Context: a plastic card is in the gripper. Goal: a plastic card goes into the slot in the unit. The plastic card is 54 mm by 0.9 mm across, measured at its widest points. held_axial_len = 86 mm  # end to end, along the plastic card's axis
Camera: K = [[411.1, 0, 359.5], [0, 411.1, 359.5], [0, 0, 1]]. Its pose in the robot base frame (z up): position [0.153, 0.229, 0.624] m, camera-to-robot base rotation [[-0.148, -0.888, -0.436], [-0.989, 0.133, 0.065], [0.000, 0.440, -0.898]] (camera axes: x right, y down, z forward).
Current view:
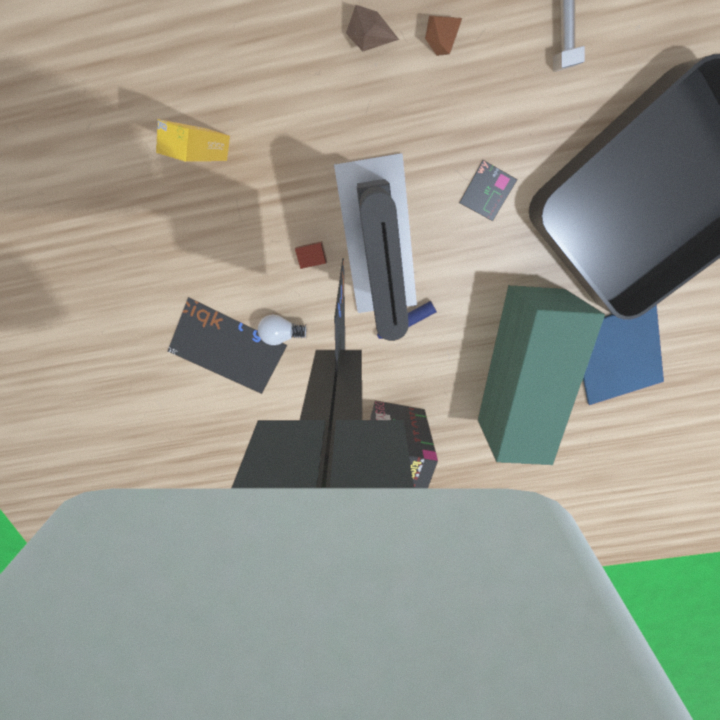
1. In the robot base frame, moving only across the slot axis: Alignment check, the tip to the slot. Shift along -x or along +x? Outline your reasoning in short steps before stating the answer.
Move right ≈ 24.9 mm, along [-0.10, -1.00, 0.00]
Move farther from the camera ≈ -15.6 mm, along [-1.00, 0.10, 0.00]
x: 24.9 × -0.1 + -15.6 × -1.0 = 13.1 mm
Final answer: +x
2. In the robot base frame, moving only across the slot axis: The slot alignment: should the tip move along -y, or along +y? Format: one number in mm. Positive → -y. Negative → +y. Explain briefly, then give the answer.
Move right ≈ 24.9 mm, along [-0.10, -1.00, 0.00]
Move farther from the camera ≈ -15.6 mm, along [-1.00, 0.10, 0.00]
y: 24.9 × -1.0 + -15.6 × 0.1 = -26.5 mm
Final answer: +26.5
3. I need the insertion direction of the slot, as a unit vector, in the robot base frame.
[0.00, 0.00, -1.00]
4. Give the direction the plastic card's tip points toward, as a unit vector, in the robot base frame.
[0.01, 0.01, -1.00]
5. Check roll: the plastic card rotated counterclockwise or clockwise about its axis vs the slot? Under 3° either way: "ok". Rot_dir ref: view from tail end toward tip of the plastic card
Clockwise
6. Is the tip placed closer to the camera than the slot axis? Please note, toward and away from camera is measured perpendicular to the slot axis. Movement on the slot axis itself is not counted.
No
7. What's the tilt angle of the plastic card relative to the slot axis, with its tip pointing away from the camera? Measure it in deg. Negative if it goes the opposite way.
0
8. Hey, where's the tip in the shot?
[344, 308]
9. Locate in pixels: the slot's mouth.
[389, 276]
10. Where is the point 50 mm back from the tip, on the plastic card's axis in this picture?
[340, 346]
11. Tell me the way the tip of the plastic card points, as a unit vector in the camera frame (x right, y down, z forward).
[-0.01, -0.45, 0.89]
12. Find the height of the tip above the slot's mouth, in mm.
1.3 mm
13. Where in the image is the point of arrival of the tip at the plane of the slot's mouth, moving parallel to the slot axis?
[344, 307]
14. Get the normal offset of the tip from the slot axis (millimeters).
29.4 mm
